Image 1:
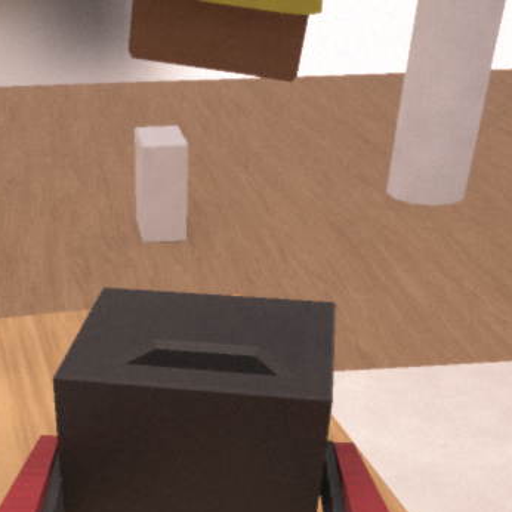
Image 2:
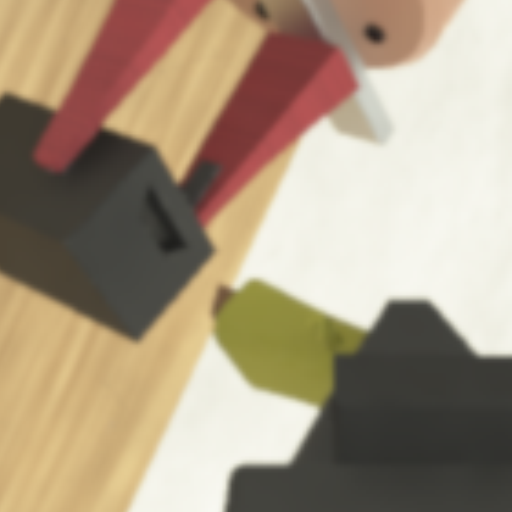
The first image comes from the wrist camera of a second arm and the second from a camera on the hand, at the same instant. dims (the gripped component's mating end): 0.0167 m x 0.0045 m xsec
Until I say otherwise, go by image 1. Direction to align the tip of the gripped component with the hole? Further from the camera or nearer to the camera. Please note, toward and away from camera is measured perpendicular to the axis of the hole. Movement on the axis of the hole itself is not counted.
Nearer

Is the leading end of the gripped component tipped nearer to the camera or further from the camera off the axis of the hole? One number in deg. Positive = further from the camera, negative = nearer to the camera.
0

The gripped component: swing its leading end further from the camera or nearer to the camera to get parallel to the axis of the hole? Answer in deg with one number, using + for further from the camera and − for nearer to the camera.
0

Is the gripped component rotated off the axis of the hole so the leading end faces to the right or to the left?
Left

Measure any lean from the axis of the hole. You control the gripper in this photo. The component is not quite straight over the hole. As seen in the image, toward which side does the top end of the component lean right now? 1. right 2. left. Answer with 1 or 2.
1
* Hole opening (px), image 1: x=202, y=355
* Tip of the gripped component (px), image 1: x=213, y=65
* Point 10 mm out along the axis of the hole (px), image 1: x=206, y=265
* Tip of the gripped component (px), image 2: x=232, y=324
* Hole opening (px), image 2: x=164, y=227
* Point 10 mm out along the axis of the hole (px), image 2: x=203, y=243
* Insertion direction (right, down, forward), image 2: [-0.76, -0.33, 0.56]
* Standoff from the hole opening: 26.0 mm
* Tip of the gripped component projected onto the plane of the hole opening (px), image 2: x=127, y=276
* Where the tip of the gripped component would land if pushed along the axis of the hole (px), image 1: x=204, y=312
